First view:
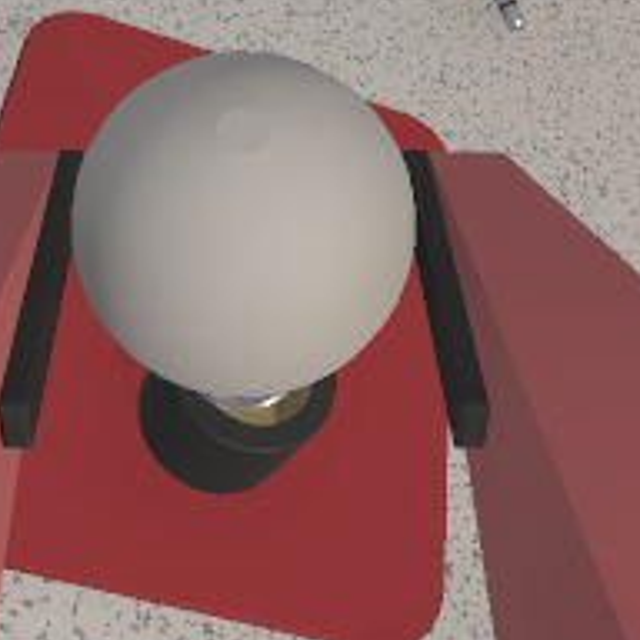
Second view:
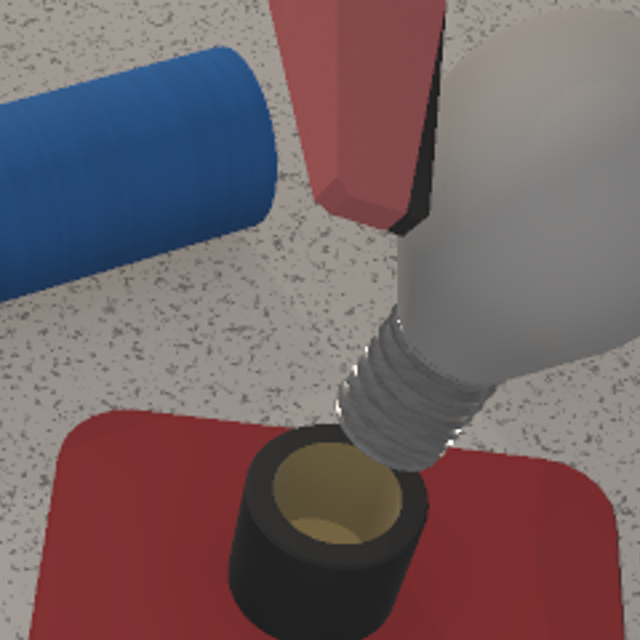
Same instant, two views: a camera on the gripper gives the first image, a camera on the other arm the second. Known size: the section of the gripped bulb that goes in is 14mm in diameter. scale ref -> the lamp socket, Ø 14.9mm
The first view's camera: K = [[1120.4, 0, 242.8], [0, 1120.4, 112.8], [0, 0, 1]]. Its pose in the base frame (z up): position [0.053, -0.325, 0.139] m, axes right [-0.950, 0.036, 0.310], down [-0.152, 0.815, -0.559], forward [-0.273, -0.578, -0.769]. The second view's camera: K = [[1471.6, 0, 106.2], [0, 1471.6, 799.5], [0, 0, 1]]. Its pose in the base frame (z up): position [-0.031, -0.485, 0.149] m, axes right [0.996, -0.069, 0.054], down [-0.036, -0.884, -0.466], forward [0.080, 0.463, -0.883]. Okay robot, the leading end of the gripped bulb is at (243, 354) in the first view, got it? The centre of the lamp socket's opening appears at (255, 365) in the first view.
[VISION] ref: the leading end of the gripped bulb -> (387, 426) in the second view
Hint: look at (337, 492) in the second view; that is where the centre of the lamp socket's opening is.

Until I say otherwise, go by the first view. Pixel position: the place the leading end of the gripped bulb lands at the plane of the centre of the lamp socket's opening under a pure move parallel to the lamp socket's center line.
(222, 381)

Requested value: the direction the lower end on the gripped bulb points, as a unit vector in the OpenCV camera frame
[0.00, 0.55, 0.83]

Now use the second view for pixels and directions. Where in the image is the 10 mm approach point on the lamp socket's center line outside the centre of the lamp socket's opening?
(355, 432)

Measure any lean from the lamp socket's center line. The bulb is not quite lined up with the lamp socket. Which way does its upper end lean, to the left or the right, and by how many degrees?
To the right, 16°

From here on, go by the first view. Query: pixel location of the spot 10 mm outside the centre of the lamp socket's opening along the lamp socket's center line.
(283, 331)

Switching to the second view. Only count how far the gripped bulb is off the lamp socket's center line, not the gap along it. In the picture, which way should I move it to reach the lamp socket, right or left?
left

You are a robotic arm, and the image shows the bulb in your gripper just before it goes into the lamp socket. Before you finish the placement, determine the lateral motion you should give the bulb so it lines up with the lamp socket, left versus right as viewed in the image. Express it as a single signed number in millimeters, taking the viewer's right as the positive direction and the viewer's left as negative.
-3.1 mm

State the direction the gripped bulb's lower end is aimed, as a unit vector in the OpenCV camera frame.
[-0.36, 0.48, 0.80]

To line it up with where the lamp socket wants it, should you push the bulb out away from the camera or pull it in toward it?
Pull in

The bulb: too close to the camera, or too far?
Too far

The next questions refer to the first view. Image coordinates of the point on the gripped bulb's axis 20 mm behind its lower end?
(243, 278)

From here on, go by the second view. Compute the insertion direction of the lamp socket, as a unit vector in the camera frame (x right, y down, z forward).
[-0.05, 0.47, 0.88]

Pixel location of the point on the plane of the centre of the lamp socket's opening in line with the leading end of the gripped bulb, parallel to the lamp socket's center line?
(371, 474)

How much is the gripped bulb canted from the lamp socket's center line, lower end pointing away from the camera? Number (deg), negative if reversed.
-9

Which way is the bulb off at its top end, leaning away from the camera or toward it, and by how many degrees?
Away from the camera, 9°

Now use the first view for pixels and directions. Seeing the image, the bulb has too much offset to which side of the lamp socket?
The left

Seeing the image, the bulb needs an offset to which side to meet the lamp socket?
The right

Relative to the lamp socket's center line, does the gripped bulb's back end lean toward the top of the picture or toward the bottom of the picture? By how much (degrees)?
down, 2°
